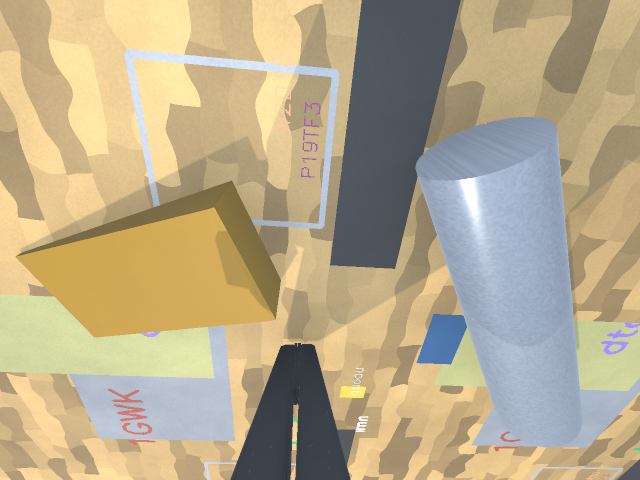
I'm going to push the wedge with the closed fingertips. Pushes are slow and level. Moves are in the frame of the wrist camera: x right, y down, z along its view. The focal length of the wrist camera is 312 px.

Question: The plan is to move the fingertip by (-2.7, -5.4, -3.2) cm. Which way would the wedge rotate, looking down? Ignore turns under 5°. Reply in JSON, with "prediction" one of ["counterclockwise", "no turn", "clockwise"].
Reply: {"prediction": "counterclockwise"}
